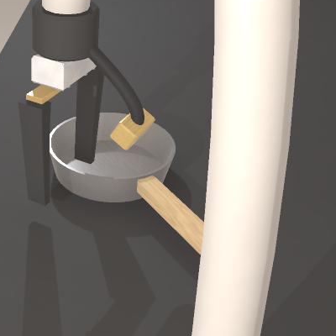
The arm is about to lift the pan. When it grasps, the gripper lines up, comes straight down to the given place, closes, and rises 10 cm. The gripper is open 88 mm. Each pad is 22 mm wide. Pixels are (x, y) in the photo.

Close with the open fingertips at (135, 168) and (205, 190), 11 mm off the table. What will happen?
It swings in the fingers, since they grip too far from its center of mass.
